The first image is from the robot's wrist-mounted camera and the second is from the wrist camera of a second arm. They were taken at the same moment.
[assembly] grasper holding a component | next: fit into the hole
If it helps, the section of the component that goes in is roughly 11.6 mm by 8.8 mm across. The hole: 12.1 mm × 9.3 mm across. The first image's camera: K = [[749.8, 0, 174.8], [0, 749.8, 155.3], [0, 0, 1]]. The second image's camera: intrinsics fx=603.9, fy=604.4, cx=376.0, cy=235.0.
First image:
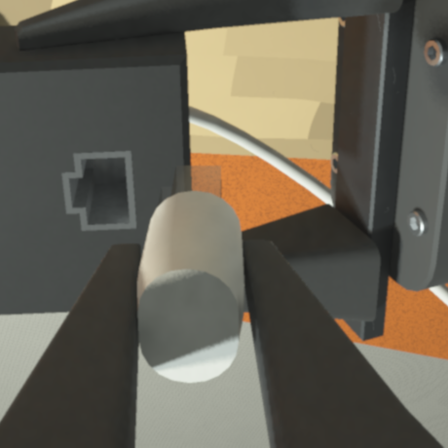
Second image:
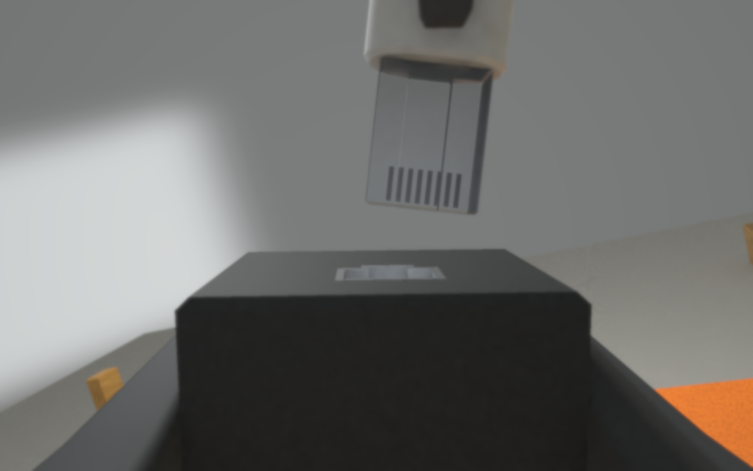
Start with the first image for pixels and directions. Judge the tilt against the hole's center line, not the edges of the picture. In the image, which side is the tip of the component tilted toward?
Right
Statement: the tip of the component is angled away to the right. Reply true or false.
true
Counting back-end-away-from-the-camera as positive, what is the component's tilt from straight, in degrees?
-6 degrees
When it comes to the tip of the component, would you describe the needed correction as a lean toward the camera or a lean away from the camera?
Toward
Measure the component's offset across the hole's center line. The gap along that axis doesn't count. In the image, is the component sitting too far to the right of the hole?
Yes
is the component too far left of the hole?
no
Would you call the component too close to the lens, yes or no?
Yes
